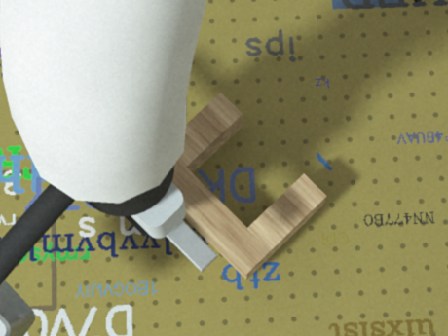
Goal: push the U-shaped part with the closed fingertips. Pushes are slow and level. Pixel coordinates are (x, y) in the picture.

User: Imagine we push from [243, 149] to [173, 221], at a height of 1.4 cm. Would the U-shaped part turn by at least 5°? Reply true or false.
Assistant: true
